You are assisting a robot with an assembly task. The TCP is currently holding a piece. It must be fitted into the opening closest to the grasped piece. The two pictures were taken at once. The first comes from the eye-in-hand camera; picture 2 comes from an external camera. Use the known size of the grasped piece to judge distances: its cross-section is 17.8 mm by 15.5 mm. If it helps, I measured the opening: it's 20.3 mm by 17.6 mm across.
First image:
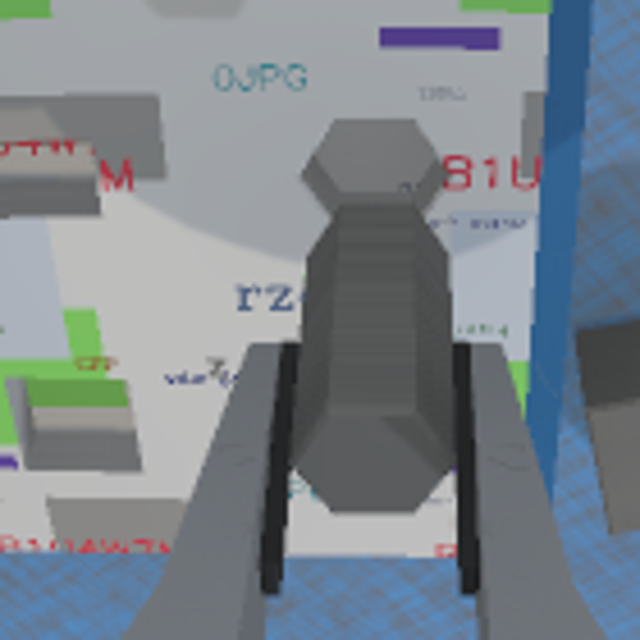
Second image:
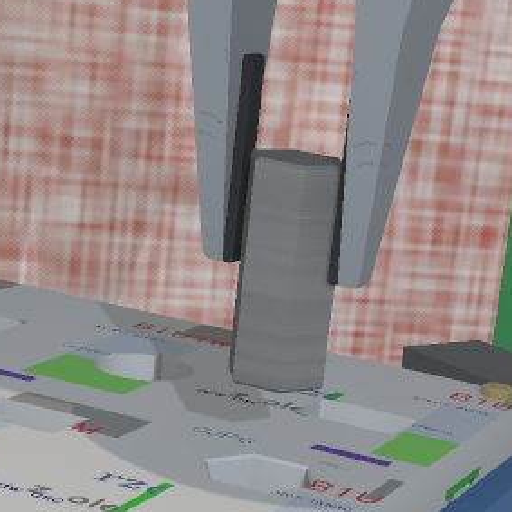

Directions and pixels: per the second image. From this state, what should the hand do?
Shift the piece 0.8 mm left. Then slide it straight in.
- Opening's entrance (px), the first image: (374, 177)
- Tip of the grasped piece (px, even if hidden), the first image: (378, 252)
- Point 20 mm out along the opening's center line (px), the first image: (370, 264)
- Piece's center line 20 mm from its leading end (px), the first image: (375, 354)
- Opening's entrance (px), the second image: (259, 472)
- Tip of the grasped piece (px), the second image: (274, 379)
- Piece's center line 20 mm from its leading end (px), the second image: (287, 266)
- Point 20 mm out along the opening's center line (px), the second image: (272, 362)
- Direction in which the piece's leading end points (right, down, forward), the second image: [-0.13, 0.95, 0.29]
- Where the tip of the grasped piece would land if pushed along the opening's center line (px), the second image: (264, 474)
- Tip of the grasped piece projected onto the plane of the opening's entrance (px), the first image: (381, 178)

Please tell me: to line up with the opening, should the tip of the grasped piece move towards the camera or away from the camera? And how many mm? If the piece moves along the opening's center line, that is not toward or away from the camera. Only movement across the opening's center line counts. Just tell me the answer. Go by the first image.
0.2 mm towards

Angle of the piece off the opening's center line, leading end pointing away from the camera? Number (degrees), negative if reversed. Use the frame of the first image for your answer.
0

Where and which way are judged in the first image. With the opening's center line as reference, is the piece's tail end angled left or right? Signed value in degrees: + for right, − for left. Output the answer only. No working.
0
